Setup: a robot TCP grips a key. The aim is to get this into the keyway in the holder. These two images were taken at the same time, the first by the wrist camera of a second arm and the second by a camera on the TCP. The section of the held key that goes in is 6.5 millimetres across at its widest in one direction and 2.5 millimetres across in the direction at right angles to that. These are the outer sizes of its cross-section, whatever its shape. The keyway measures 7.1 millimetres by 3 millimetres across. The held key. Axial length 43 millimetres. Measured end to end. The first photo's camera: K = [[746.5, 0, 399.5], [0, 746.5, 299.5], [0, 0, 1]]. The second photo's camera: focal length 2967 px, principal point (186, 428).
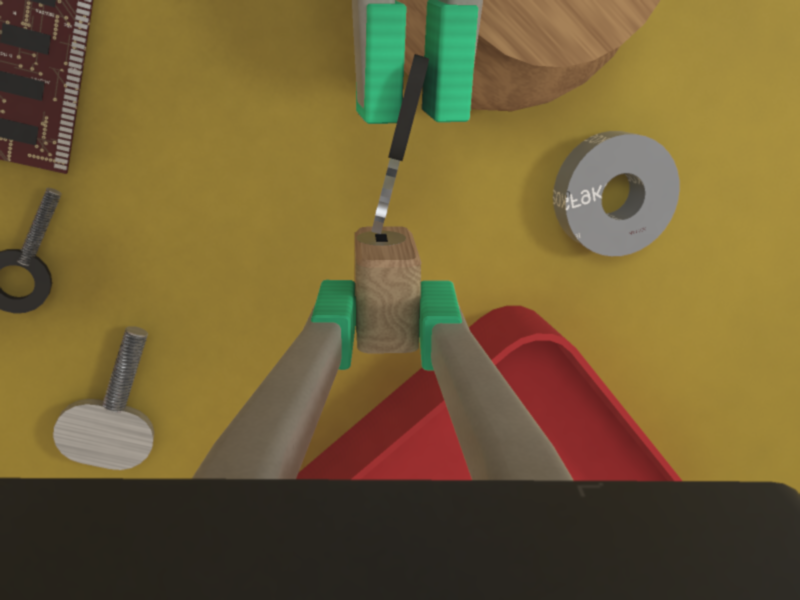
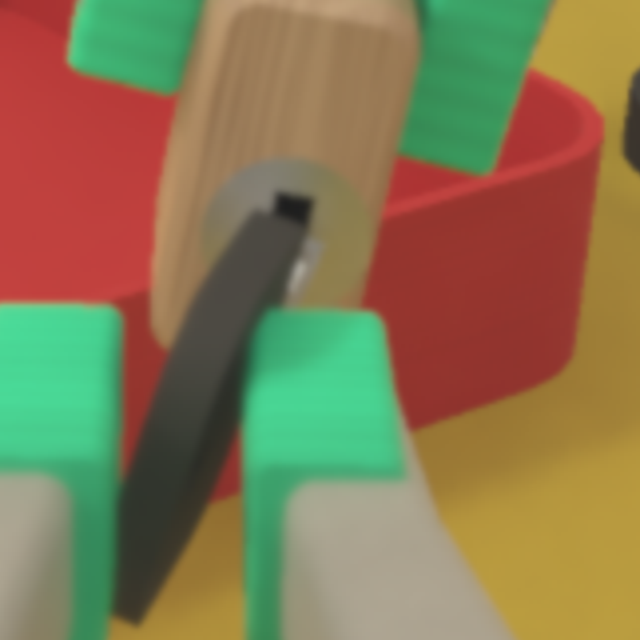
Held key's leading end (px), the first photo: (376, 231)
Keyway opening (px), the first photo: (381, 238)
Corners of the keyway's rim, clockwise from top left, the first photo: (374, 233), (386, 233), (388, 242), (376, 242)
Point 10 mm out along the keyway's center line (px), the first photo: (381, 199)
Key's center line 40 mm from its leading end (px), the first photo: (418, 70)
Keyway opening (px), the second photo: (286, 238)
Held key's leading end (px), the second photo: (303, 250)
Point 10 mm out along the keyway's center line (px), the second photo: (288, 292)
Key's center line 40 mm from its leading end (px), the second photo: (163, 469)
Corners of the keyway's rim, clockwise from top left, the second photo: (275, 189), (316, 197), (296, 286), (256, 278)
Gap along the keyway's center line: 1.6 mm
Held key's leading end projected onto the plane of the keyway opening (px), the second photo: (303, 241)
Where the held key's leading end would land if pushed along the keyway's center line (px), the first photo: (376, 238)

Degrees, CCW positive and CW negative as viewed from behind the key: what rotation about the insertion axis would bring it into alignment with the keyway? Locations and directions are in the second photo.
7°

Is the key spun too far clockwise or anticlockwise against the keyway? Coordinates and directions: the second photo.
clockwise

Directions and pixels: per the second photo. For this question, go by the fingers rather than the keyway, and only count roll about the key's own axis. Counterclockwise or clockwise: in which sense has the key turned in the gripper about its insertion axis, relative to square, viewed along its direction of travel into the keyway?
Clockwise

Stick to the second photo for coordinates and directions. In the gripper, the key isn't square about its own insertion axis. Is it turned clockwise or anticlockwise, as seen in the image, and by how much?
clockwise, 17°

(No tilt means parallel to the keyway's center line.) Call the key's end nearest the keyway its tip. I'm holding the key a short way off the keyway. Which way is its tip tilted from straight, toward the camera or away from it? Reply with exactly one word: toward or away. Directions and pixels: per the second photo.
away

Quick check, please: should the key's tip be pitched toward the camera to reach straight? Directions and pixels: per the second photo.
Yes

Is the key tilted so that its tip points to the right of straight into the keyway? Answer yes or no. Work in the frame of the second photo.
yes

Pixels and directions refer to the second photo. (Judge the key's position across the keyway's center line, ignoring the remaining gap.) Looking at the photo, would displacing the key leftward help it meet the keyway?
Yes

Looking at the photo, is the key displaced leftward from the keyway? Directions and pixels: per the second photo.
No

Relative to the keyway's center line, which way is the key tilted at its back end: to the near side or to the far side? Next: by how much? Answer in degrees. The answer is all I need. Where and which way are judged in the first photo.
Far side, 1°

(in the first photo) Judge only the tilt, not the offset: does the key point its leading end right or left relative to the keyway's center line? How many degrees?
Left, 14°

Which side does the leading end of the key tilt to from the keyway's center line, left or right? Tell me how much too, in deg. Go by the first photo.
Left, 14°
